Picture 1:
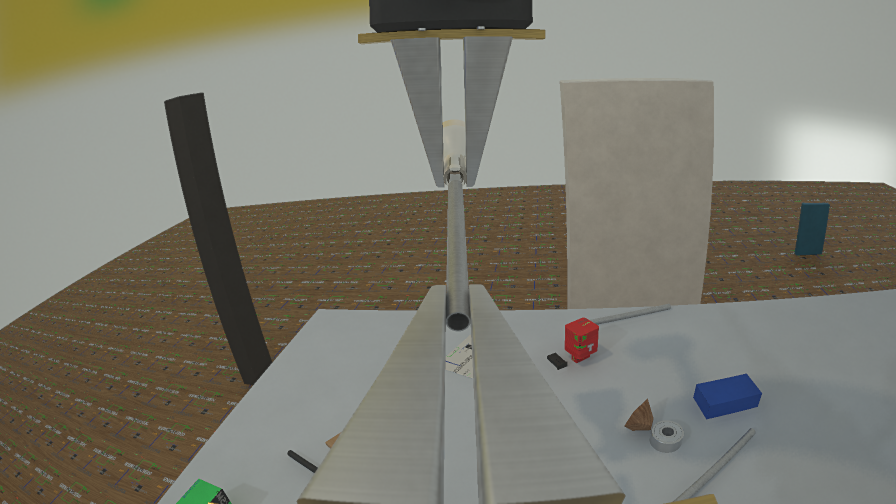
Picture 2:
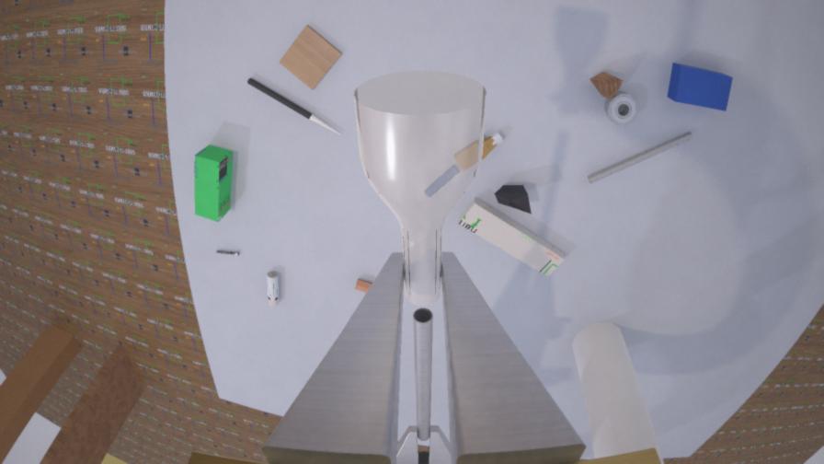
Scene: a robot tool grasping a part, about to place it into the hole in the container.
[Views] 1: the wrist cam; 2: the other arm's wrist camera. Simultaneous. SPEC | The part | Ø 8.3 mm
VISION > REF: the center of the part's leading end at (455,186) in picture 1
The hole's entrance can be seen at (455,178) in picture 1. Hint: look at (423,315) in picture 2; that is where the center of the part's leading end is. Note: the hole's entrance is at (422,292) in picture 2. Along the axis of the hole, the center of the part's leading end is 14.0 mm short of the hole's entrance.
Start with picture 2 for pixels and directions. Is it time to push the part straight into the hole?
Yes. It's lined up and straight, so push it straight in.
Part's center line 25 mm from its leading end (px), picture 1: (455,203)
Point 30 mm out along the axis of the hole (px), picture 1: (455,197)
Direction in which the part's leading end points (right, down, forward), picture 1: [0.01, -0.48, 0.88]
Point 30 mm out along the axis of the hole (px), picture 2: (423,338)
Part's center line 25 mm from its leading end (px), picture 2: (423,349)
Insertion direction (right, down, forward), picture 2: [-0.02, -0.78, -0.62]
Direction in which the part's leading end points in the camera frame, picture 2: [-0.02, -0.78, -0.62]
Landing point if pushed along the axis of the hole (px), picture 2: (422,292)
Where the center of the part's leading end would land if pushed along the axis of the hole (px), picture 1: (455,178)
